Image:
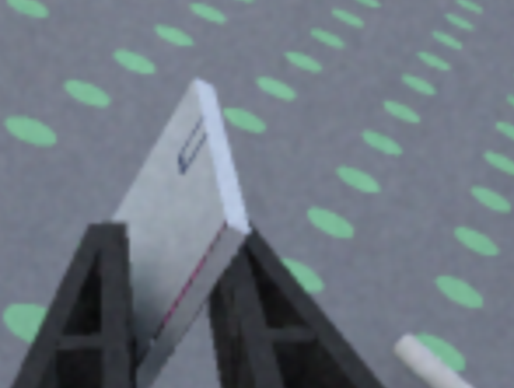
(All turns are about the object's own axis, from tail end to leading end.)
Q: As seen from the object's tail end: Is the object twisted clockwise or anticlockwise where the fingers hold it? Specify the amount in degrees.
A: 29° clockwise
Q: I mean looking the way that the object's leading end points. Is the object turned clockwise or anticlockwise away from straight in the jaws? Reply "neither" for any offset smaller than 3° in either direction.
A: Clockwise
